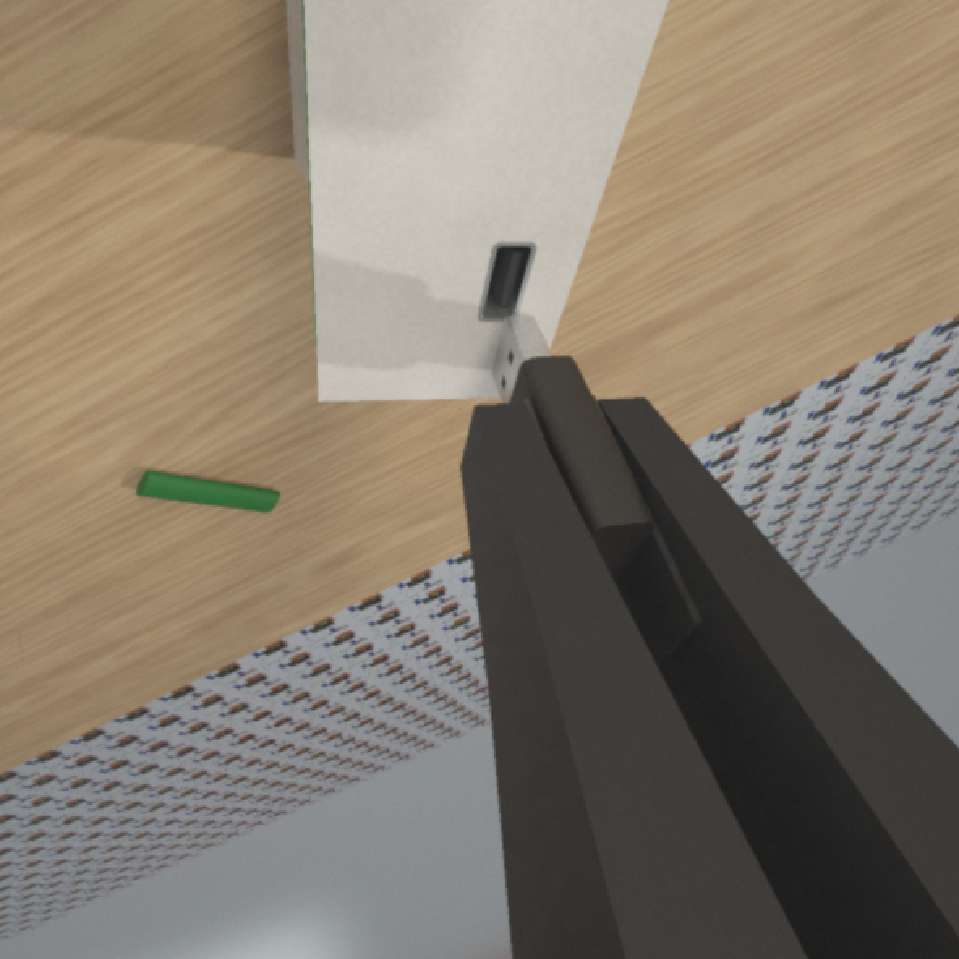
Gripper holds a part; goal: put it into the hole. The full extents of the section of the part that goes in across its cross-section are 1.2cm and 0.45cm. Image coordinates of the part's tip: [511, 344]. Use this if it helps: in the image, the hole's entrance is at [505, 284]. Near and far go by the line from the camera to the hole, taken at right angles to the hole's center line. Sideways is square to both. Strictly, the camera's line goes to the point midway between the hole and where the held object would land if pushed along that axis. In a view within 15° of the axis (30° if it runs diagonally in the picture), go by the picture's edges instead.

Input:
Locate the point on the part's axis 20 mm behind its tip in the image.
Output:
[551, 441]

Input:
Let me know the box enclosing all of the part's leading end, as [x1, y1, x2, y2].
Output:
[490, 313, 534, 373]

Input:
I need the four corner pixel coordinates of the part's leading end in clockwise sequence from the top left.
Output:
[505, 315], [534, 313], [517, 371], [490, 373]

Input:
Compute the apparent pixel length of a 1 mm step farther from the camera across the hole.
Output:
5.5

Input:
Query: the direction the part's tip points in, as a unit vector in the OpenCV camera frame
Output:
[-0.13, -0.74, 0.66]

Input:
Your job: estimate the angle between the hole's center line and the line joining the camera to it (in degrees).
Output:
39

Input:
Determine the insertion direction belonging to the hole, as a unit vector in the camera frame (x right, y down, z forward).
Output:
[-0.08, -0.74, 0.66]

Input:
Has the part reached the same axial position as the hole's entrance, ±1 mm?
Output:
yes

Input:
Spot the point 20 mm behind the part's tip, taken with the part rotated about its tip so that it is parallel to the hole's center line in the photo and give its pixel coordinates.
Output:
[543, 442]

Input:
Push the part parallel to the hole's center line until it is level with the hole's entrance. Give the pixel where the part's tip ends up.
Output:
[511, 343]

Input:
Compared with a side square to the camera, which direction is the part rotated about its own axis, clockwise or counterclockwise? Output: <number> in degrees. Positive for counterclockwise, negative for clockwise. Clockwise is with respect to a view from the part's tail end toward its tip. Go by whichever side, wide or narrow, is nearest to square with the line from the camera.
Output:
-28

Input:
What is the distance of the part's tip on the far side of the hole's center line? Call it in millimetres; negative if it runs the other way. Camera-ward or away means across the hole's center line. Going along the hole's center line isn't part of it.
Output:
11.6
